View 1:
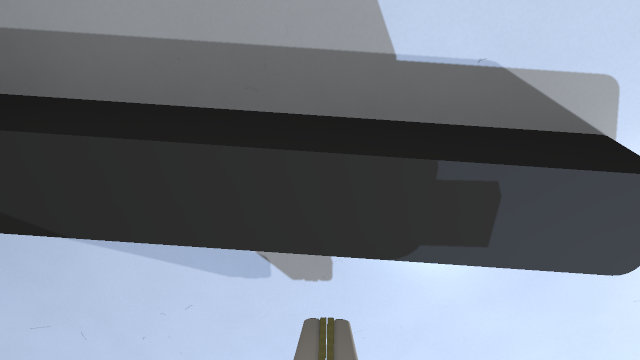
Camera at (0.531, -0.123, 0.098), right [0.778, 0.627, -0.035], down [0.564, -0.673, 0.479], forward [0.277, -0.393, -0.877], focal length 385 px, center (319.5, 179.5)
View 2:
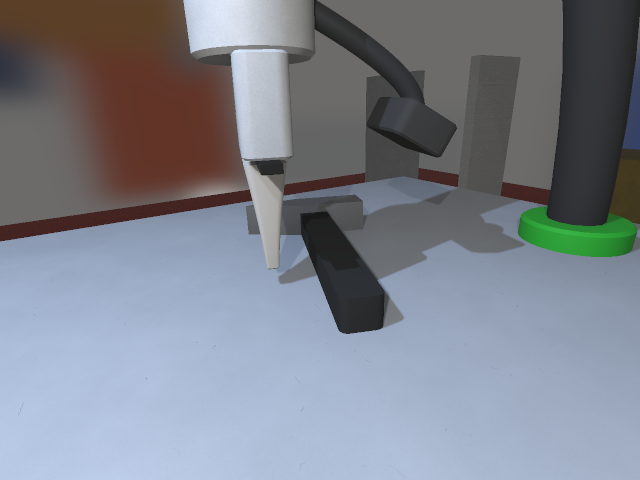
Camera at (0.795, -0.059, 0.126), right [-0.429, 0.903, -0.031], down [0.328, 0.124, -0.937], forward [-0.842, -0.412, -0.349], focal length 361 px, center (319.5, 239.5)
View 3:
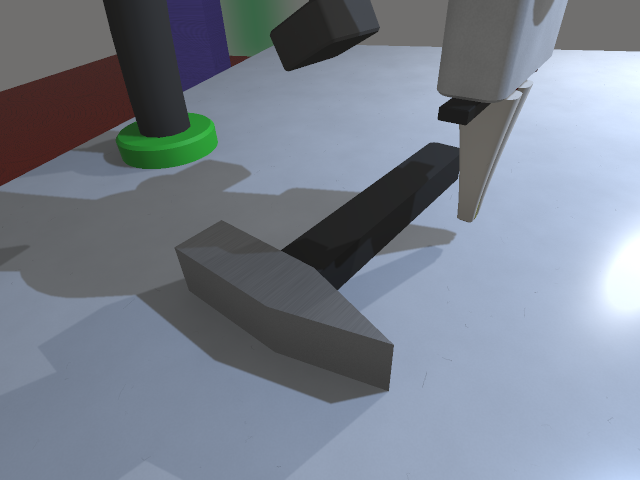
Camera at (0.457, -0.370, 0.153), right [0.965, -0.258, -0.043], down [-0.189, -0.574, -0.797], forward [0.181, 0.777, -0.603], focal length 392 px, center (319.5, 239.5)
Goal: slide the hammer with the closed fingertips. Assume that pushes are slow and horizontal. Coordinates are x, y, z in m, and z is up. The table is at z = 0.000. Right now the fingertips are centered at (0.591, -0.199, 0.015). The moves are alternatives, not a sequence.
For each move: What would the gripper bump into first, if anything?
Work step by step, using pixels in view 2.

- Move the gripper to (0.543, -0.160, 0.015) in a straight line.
Path of the gripper's tip: (272, 265) to (345, 250)
Height above the table: 0.015 m to 0.015 m
After 0.031 m, a finger hits the hammer at (317, 250).
Answer: The hammer

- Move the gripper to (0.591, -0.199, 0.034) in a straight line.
Path of the gripper's tip: (272, 265) to (270, 241)
Height above the table: 0.015 m to 0.034 m
Nothing is in the way.
Answer: Nothing
